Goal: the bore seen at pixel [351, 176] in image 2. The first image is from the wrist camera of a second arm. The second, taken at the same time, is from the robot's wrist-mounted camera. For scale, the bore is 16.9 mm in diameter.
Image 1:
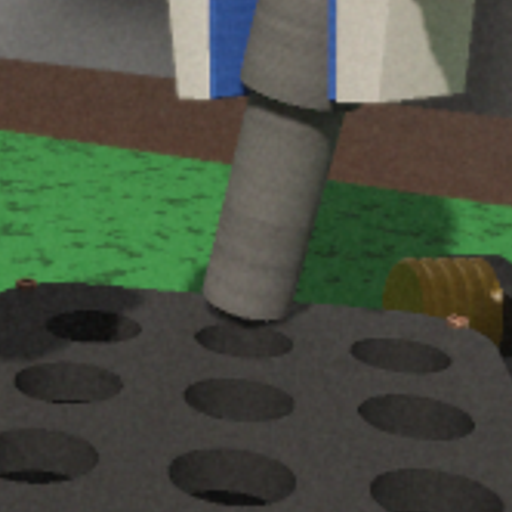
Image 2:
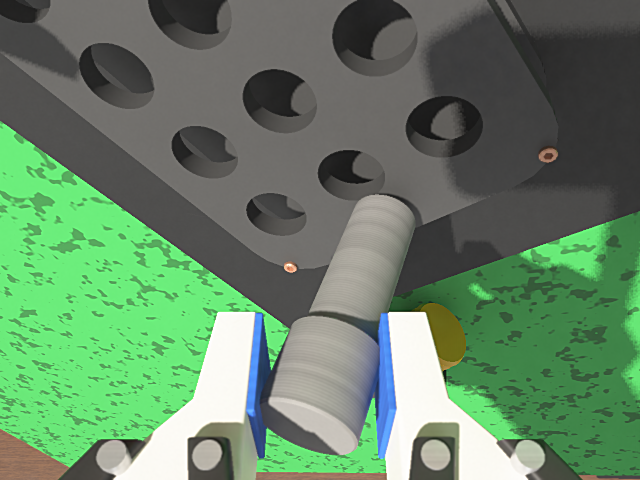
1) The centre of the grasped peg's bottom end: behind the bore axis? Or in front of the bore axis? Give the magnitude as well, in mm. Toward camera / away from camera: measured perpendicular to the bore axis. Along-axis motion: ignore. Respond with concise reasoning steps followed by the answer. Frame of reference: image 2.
Image 2: tip at (385,214), bore at (351,176)
Image 1: tip at (244,305), bore at (244,340)
Let g be the gap along the axis, d the offset away from image 2's camera, and s the offset to the right in image 2
s ≈ 9.9 mm
In image 2 it looks 8.4 mm out along the axis: 0.67 g + 0.74 d - 0.04 s = 8.4
In image 1 it looks 6.3 mm out along the axis: 0.94 g + 0.25 d + 0.22 s = 6.3
Solving: g = 1.6 mm, d = 10.4 mm
=> Behind, 10.4 mm

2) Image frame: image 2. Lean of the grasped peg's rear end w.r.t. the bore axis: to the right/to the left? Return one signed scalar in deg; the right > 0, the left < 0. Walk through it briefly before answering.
Tip at (385,214)
50 mm back along its center line: (322,382)
If it were straight, that would be at (371,393)
The difference has a component of 49.9 px to the left
At about 4.98 px/mm, that's 49.9 / 4.98 = 10.0 mm
Its rear end leans asin(10.0 / 50) = 12° that way, so its tip points to the right
=> -12
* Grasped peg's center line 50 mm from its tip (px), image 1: (314,38)
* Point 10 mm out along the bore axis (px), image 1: (249,284)
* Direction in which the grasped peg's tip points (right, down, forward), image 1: [-0.17, 0.88, 0.44]
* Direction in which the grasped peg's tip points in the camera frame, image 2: [0.32, -0.70, 0.63]
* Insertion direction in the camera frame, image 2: [0.13, -0.74, 0.66]
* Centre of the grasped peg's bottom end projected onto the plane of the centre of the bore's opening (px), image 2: (386,210)
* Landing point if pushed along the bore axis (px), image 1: (244,313)

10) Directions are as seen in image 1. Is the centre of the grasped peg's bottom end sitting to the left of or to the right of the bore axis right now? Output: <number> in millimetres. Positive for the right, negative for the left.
-0.4

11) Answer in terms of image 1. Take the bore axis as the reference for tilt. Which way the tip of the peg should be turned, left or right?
It should be turned to the right.

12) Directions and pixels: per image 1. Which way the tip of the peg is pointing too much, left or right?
It points too much to the left.
